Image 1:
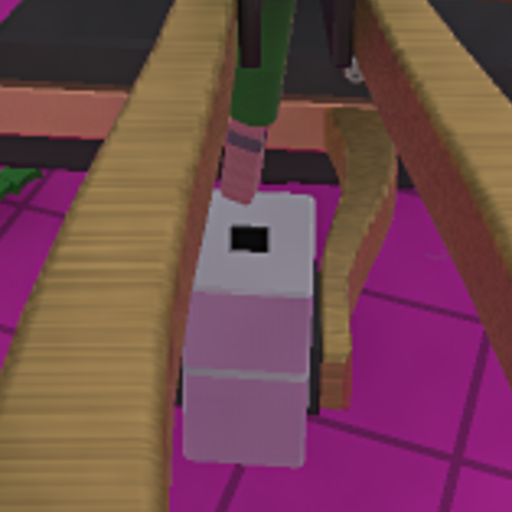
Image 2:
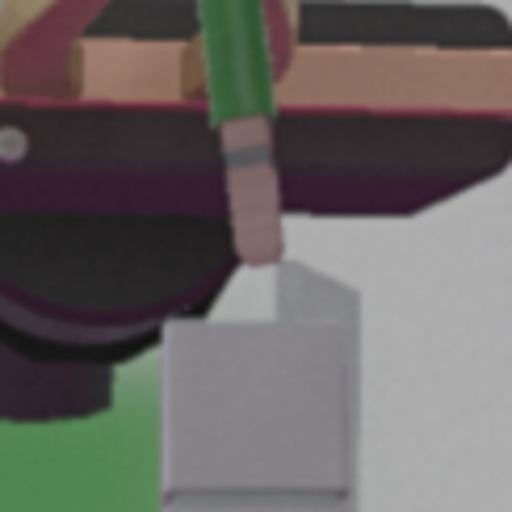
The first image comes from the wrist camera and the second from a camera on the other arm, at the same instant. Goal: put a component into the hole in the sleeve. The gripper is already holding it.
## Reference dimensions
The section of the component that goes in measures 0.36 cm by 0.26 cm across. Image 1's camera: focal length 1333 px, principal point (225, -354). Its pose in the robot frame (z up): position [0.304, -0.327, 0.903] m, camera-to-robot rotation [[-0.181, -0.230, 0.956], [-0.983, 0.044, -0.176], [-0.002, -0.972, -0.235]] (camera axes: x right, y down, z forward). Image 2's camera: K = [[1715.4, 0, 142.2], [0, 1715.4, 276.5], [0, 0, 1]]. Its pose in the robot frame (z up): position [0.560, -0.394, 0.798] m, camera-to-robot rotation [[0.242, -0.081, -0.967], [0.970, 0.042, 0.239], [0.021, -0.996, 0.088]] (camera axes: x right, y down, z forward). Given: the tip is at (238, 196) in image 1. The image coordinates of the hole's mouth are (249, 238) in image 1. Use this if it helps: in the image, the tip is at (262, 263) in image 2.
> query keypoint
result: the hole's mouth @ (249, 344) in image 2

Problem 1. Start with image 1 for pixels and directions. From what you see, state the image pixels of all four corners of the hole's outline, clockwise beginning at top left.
(232, 226), (267, 228), (266, 251), (230, 249)
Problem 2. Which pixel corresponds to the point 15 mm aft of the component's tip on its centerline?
(254, 90)
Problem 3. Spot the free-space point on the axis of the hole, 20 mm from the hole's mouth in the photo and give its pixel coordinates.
(251, 109)
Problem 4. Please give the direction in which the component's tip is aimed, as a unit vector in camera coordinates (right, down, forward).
[-0.10, 0.90, 0.43]
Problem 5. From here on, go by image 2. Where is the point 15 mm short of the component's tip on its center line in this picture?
(242, 96)
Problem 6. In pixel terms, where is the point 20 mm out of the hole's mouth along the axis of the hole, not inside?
(244, 120)
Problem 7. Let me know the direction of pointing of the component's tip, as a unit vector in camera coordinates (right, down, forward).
[0.10, 0.95, -0.28]
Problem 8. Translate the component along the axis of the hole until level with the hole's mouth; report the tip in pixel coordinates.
(264, 345)
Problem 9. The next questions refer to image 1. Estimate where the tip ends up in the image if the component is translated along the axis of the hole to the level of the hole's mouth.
(237, 239)
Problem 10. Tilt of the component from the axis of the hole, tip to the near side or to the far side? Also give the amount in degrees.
Near side, 3 degrees
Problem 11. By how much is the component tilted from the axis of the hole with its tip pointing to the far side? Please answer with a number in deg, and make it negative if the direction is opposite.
-3
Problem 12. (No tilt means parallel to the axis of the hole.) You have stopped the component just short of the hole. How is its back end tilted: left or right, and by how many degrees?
Right, 6°
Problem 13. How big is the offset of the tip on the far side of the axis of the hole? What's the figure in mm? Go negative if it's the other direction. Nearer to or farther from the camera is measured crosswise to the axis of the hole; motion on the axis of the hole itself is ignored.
-0.2
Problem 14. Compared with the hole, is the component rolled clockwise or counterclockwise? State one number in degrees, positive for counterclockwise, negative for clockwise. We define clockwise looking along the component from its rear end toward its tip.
-16
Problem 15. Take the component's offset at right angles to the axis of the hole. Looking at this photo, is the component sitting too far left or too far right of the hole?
It's sitting too far left.
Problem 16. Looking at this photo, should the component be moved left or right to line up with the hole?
It should be moved right.
